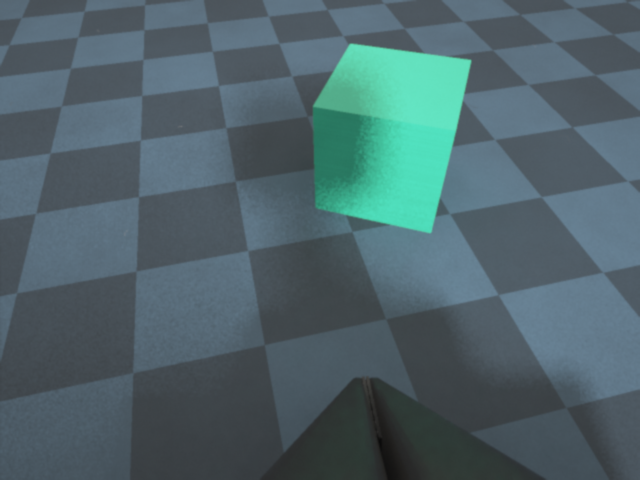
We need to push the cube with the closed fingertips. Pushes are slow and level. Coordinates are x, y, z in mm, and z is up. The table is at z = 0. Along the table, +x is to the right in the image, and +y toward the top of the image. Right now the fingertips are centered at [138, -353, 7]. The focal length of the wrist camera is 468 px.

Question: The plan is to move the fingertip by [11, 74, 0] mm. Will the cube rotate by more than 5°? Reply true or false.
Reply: false

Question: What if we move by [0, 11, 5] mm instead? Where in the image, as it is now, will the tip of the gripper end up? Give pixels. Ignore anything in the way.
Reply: [364, 359]

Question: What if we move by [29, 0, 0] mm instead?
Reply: [491, 409]

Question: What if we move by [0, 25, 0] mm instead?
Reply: [359, 317]

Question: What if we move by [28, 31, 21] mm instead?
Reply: [477, 247]

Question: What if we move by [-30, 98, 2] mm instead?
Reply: [267, 146]
